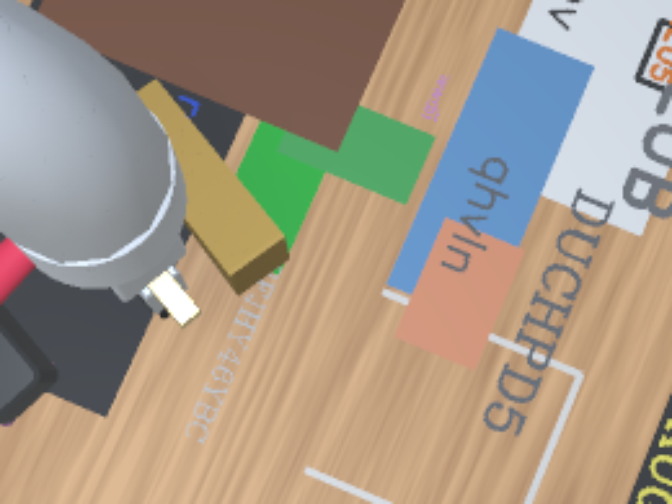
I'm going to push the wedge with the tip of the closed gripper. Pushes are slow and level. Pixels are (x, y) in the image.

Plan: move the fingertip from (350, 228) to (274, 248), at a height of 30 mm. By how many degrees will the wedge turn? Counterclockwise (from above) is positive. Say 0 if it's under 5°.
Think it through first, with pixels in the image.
In the image, it goes mostly left.
The center of mass is at (213, 205). Projected to the push's height, it's at (210, 196).
The push's line passes below the center of mass.
Pushing left, below the center of mass, turns it clockwise.
Answer: -12
